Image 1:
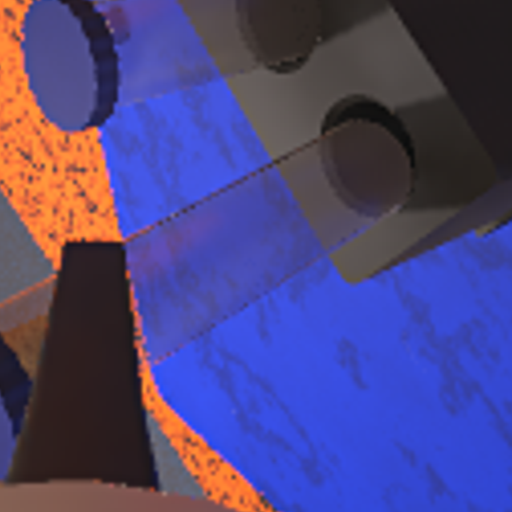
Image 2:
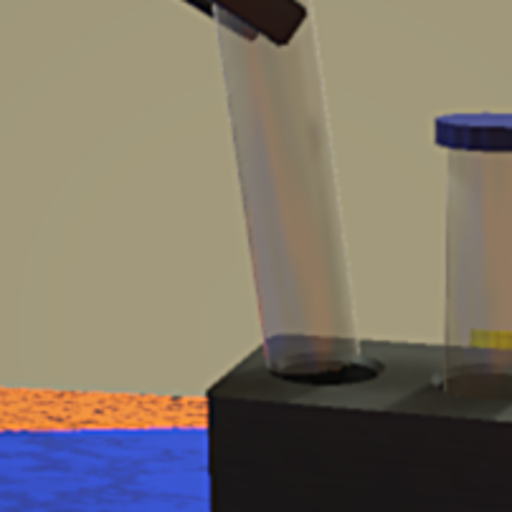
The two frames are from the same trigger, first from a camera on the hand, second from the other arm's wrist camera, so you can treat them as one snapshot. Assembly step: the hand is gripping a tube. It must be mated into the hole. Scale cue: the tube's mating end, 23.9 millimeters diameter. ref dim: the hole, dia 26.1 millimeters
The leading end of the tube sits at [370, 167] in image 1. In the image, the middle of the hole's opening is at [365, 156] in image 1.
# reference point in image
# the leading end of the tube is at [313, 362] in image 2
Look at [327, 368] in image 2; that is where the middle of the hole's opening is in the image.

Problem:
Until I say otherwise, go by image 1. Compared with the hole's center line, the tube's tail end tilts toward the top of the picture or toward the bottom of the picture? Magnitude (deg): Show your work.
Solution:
Leading end at [370, 167]
50 mm back along its center line: [228, 249]
If it were straight, that would be at [209, 227]
The difference has a component of 26.8 px toward the bottom of the picture
At about 4.82 px/mm, that's 26.8 / 4.82 = 5.6 mm
Its tail end leans asin(5.6 / 50) = 6° that way, so its leading end points toward the top of the picture
=> 6° down

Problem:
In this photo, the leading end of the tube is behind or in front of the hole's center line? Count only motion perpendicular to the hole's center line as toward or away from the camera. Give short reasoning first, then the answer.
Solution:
Image 1: leading end at [370, 167], hole at [365, 156]
Image 2: leading end at [313, 362], hole at [327, 368]
Let g be the gap along the axis, d the offset away from image 1's camera, and s the offset downward in image 1
s ≈ 2.7 mm
In image 1 it looks -0.3 mm out along the axis: 0.7 g + 0.71 d - 0.01 s = -0.3
In image 2 it looks 1.4 mm out along the axis: 0.96 g + 0.25 d + 0.15 s = 1.4
Solving: g = 1.5 mm, d = -1.9 mm
=> in front

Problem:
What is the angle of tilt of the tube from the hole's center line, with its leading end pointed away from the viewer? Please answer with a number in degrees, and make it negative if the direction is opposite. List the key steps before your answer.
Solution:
If it were straight, the tube would be seen about 44° from end-on
It's seen about 41° from end-on
Its tail end leans 44 - 41 = 3° toward the viewer, so its leading end points away from the viewer
=> 3
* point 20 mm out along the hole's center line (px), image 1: [306, 178]
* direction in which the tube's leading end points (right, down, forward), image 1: [0.73, -0.38, 0.57]
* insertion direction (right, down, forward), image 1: [0.80, -0.29, 0.52]
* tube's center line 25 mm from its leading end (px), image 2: [300, 268]
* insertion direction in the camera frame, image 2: [0.02, 0.96, 0.26]
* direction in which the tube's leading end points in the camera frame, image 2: [0.14, 0.96, 0.25]
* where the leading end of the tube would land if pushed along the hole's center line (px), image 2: [314, 368]
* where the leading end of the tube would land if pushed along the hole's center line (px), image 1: [375, 165]

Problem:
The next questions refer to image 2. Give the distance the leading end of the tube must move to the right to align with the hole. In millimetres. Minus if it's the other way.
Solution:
3.3

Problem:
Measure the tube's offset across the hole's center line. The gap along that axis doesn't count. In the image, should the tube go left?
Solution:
No
